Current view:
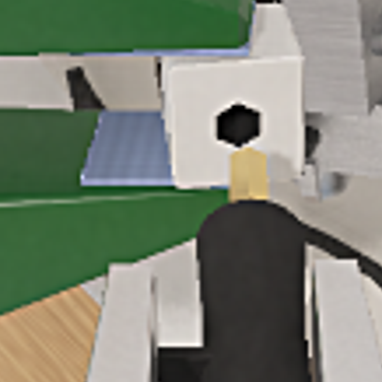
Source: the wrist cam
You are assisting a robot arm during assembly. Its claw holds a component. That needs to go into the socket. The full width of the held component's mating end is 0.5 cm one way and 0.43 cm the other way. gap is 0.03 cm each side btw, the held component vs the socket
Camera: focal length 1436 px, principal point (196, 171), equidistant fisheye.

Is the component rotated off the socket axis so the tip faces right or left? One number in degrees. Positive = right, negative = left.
+7
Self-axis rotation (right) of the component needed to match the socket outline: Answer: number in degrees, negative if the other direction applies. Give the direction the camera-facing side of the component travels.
0
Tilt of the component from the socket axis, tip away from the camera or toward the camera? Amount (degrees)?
toward, 5°
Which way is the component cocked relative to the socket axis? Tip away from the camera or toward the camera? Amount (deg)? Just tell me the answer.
toward, 5°
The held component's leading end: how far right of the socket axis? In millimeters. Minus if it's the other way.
0
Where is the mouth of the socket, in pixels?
(238, 125)
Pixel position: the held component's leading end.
(247, 162)
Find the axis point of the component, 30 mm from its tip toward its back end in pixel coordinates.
(255, 346)
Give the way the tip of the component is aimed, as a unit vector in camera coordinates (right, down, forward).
[0.00, -0.62, 0.79]
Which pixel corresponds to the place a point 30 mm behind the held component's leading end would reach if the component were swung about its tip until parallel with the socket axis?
(286, 319)
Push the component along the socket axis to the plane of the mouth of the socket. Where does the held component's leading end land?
(238, 125)
